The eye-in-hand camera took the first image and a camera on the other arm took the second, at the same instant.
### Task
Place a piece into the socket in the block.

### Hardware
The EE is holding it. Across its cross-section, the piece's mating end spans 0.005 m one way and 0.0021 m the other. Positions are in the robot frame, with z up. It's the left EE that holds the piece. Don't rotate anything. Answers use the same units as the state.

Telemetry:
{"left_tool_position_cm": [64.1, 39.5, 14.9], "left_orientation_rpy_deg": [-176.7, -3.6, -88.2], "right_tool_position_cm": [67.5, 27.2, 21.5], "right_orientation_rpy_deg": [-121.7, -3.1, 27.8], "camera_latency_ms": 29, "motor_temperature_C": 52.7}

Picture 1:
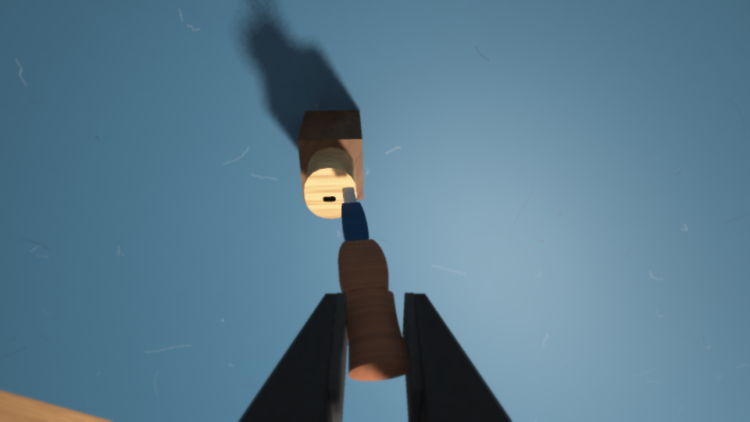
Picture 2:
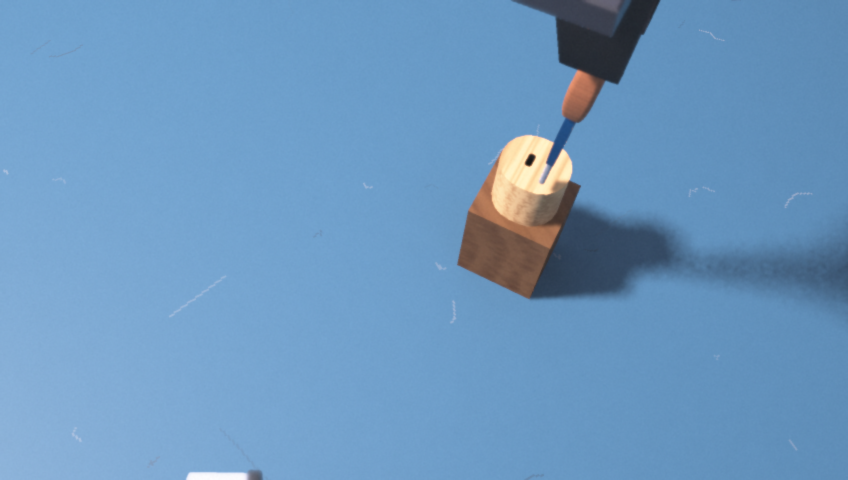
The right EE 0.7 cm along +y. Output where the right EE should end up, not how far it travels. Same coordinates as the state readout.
[67.5, 27.9, 21.5]

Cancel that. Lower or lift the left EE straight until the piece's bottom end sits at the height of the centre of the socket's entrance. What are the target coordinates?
[64.1, 39.5, 14.3]
